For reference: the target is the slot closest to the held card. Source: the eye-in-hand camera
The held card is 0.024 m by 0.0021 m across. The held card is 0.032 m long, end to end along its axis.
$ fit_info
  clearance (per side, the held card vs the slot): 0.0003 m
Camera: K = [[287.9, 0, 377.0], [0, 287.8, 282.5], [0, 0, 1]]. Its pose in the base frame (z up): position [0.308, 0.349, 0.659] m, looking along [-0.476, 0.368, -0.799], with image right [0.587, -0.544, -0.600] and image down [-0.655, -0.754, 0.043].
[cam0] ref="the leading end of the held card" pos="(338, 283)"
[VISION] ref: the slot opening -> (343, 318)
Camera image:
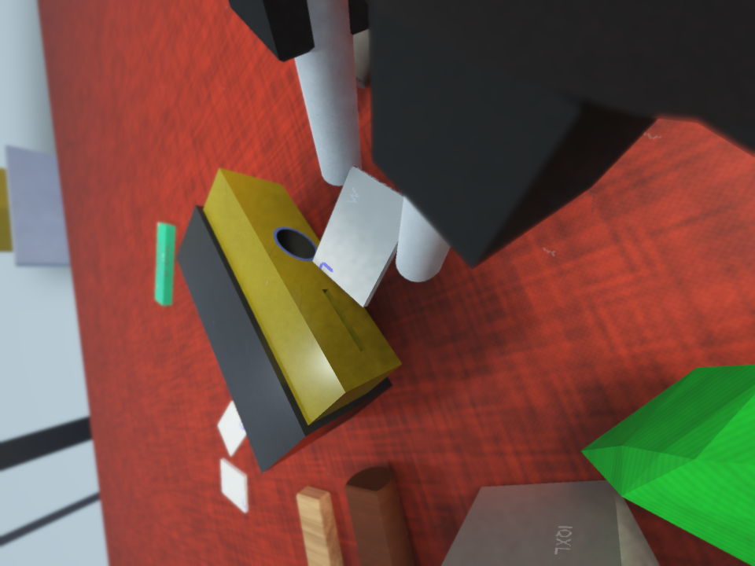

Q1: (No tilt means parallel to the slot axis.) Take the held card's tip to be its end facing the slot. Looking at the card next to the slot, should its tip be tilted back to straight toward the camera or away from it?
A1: Its tip should be tilted back away from the camera.
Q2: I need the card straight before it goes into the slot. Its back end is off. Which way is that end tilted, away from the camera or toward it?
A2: Away from the camera.
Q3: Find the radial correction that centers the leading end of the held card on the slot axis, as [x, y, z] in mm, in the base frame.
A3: [0.0, -7.4, -3.9]
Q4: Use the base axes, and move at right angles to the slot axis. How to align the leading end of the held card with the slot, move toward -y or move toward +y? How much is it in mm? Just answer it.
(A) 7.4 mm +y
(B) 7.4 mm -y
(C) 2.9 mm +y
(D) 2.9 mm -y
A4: B
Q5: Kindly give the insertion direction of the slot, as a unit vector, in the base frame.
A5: [-1.00, 0.00, 0.00]
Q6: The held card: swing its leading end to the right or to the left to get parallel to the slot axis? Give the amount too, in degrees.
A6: Left, 12°
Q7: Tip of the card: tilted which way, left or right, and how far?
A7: 12° to the right
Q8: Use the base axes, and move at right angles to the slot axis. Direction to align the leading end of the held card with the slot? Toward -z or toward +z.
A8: -z
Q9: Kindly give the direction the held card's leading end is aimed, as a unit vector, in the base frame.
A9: [-0.97, -0.23, -0.02]
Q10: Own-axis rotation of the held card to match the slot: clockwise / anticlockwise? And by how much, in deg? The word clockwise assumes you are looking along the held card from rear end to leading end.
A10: Clockwise, 3°
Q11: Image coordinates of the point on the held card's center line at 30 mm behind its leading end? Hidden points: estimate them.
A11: (381, 191)
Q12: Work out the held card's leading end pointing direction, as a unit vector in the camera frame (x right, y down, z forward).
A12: [-0.43, 0.81, 0.39]
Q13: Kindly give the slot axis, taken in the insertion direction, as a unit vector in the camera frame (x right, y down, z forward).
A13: [-0.59, 0.65, 0.48]
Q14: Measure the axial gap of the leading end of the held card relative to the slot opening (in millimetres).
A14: 9.1 mm
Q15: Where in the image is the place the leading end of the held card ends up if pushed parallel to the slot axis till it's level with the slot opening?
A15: (323, 301)
